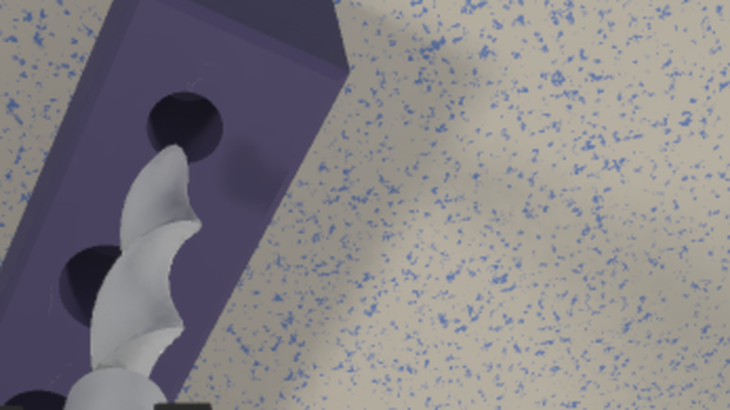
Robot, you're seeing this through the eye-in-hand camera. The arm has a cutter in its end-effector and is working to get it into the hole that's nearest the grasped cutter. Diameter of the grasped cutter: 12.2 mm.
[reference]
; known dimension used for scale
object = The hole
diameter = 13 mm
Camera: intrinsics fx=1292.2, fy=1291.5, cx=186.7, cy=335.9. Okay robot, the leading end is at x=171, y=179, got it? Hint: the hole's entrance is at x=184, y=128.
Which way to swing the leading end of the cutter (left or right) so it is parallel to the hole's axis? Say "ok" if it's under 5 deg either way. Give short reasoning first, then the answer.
Leading end at x=171, y=179
50 mm back along its center line: x=134, y=339
If it were straight, that would be at x=157, y=342
The difference has a component of 23.1 px left
At about 7.85 px/mm, that's 23.1 / 7.85 = 2.9 mm
Its back end leans asin(2.9 / 50) = 3° that way, so its leading end points right
Answer: ok

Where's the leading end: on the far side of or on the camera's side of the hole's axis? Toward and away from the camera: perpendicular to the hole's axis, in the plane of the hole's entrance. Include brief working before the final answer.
Leading end at x=171, y=179, hole at x=184, y=128
Gap along the axis ≈ 15.5 mm
Pushed straight in, it lands at x=174, y=141
Its miss has a component of 14.3 px away from the camera
Scale that way ≈ 5.49 px/mm
Offset = 14.3 / 5.49 = 2.6 mm
Answer: Far side

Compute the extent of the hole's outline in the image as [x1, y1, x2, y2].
[146, 91, 223, 163]

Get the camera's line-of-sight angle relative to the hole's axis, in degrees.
22

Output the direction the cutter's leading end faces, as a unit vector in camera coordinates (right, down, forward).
[0.08, -0.51, 0.85]

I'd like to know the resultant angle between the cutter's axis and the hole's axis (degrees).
3
